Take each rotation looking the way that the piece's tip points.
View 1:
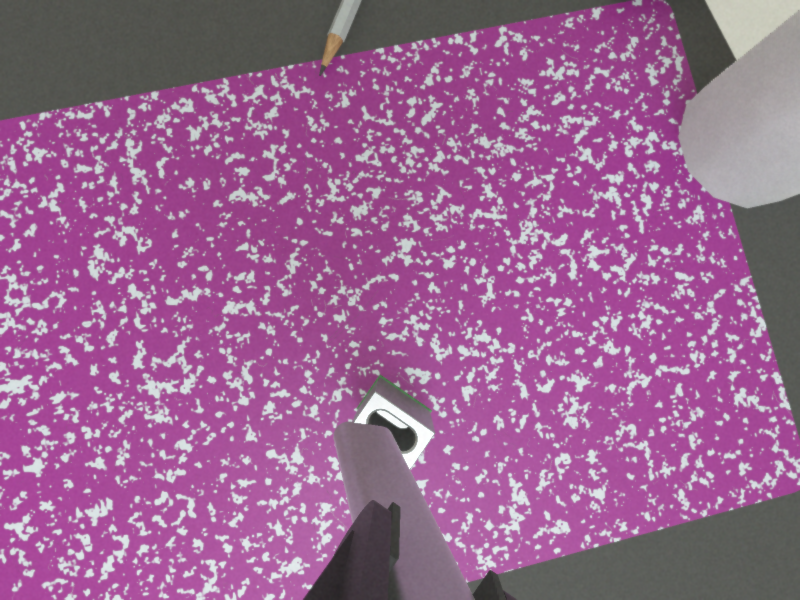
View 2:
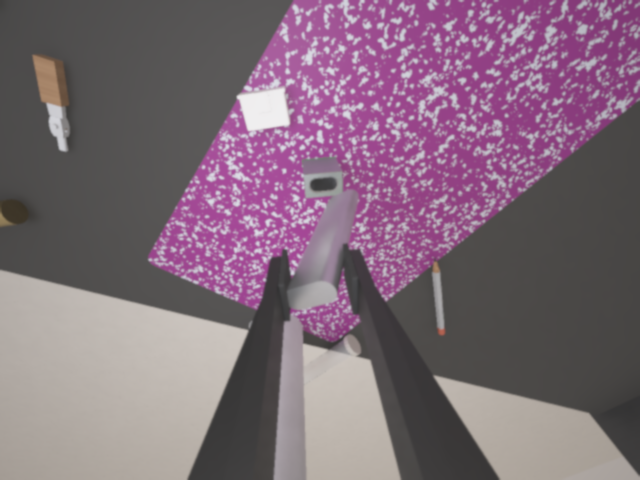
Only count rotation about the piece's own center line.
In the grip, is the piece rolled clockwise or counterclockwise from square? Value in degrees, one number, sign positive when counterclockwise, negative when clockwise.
23
